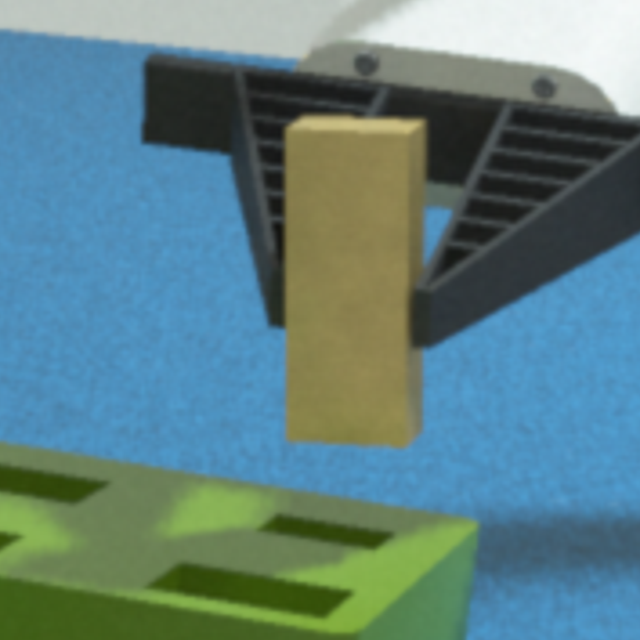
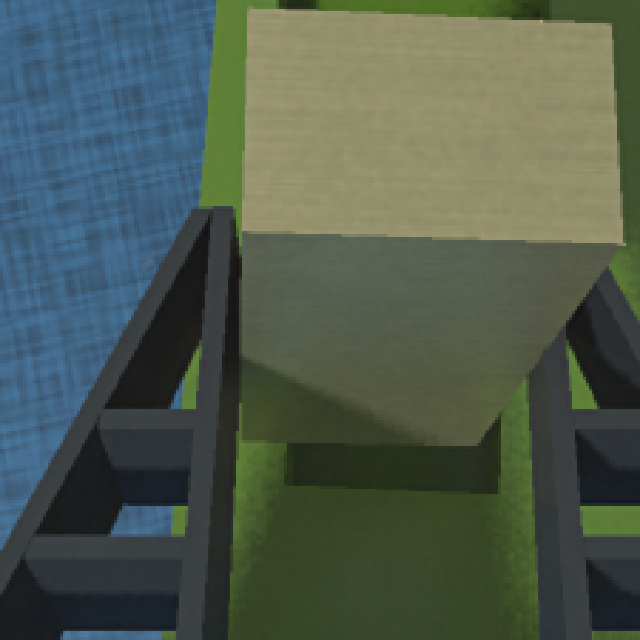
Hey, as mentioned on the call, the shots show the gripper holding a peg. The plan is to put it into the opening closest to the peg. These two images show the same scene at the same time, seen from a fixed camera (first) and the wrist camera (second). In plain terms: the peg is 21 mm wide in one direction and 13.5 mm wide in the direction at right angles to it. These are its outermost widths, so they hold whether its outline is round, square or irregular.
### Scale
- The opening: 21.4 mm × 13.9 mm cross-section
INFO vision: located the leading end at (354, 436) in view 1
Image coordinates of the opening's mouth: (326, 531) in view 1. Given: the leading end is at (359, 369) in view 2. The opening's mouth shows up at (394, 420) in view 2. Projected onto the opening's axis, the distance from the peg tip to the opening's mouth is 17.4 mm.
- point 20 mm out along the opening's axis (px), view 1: (338, 416)
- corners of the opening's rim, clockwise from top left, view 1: (254, 530), (277, 513), (397, 533), (375, 550)
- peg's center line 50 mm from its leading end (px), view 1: (356, 143)
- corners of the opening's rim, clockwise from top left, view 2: (293, 348), (502, 358), (499, 494), (284, 484)
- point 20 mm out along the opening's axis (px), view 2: (396, 376)
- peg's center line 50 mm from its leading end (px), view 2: (426, 147)
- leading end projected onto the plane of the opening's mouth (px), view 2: (361, 408)
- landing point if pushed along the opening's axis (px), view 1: (343, 536)
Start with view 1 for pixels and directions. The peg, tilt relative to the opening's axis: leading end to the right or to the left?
right
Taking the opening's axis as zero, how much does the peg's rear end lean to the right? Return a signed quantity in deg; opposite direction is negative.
-5.6
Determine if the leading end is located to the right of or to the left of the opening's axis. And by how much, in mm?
right, 3.0 mm
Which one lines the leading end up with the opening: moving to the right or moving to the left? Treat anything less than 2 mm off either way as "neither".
left
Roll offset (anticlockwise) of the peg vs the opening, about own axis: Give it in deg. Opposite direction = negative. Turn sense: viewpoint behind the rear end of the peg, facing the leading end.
2.7
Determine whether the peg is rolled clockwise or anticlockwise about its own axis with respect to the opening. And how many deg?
anticlockwise, 2.7 deg
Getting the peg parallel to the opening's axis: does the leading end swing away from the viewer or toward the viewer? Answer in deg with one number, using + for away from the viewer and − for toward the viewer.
-0.7
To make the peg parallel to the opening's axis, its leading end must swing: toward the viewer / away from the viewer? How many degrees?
toward, 0.7 deg
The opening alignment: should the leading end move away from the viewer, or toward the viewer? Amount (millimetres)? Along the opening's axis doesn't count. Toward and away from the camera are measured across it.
away, 1.9 mm
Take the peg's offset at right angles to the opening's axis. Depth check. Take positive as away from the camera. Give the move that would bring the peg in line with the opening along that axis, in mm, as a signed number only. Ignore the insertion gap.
+1.9
